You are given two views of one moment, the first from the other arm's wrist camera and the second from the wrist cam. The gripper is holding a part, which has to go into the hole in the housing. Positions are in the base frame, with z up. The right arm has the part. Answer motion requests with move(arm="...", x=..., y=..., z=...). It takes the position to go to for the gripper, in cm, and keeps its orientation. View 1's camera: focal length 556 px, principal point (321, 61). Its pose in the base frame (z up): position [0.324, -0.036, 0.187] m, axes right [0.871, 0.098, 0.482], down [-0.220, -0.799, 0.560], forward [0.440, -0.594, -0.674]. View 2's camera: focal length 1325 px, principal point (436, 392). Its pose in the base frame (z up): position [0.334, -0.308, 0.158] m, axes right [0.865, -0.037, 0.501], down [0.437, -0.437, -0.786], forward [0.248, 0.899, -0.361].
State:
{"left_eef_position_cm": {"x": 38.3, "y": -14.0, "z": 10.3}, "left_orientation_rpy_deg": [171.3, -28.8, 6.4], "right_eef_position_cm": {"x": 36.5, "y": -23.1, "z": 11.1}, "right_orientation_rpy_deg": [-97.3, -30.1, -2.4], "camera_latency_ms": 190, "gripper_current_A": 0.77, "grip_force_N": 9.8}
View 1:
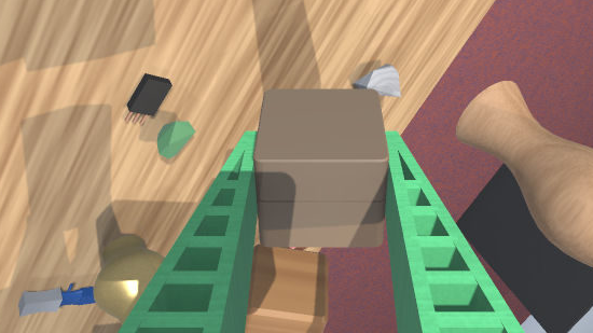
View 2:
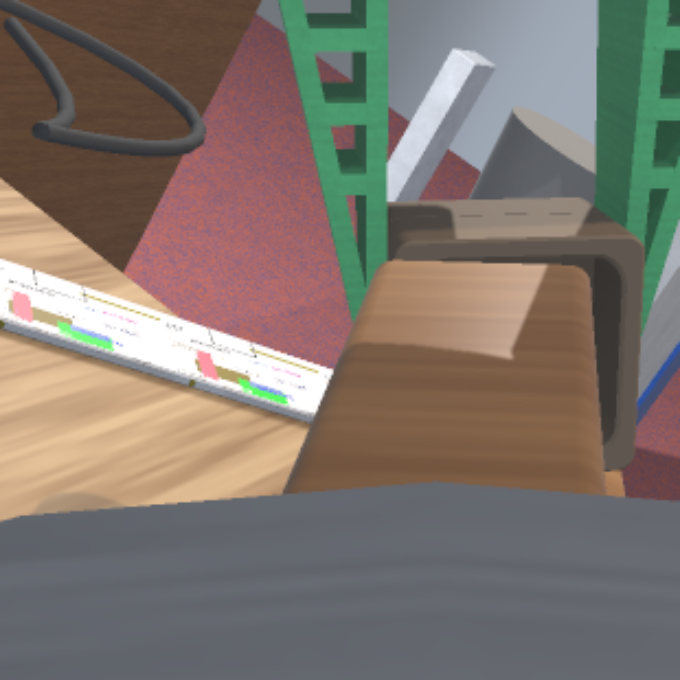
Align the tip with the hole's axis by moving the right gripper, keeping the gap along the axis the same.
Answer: move(arm="right", x=37.6, y=-23.1, z=10.9)
